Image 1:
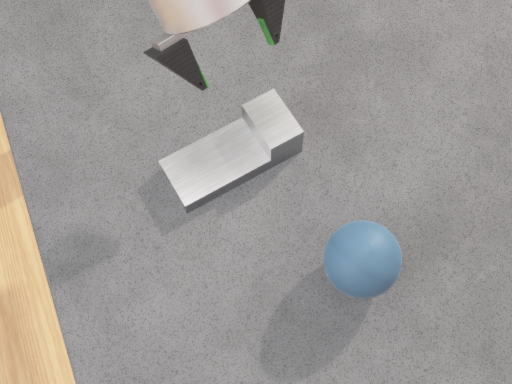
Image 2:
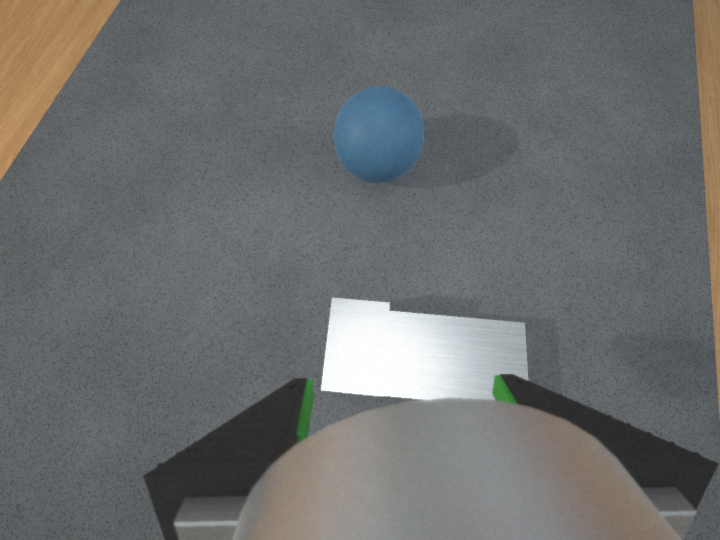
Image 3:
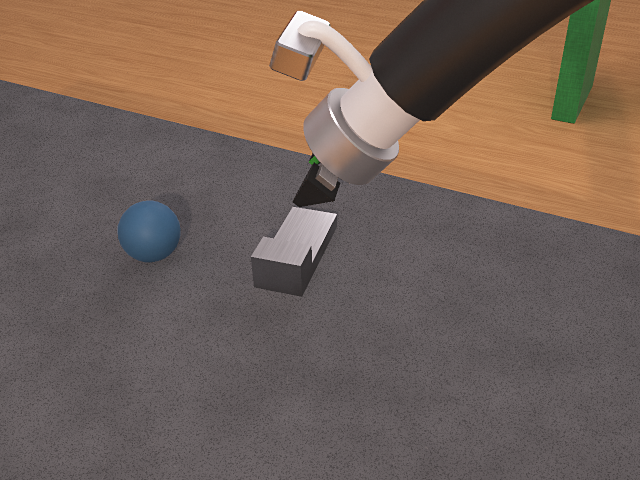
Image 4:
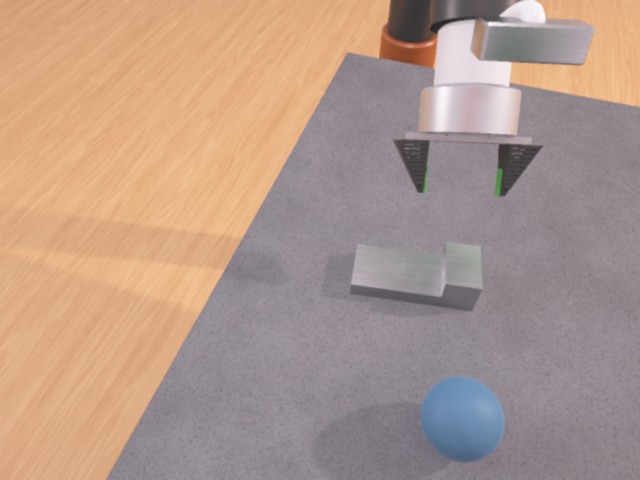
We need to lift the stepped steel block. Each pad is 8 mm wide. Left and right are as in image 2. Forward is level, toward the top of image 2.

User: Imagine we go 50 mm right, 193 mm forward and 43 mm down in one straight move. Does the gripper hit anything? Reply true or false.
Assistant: false
